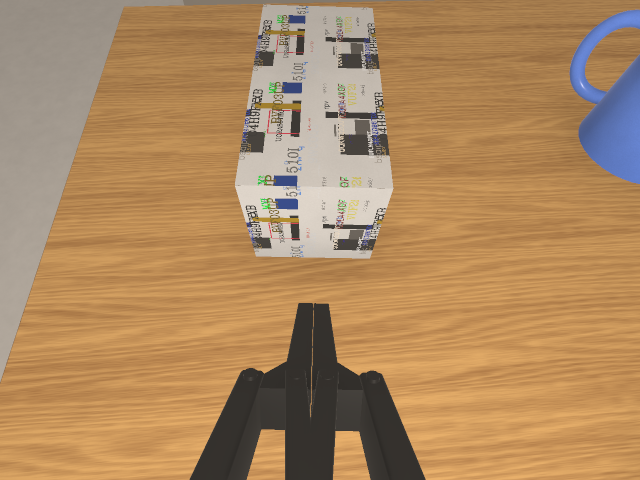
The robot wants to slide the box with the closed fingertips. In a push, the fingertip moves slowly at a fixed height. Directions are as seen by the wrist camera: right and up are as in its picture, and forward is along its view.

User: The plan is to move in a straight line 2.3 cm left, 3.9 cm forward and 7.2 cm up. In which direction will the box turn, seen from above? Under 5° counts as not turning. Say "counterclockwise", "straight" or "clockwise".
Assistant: clockwise

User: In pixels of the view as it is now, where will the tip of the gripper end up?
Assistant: (274, 182)

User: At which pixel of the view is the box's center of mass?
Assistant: (315, 129)

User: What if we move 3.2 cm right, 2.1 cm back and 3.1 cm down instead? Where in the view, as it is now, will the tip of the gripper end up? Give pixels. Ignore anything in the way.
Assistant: (387, 404)

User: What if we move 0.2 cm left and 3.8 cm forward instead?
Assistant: (311, 304)
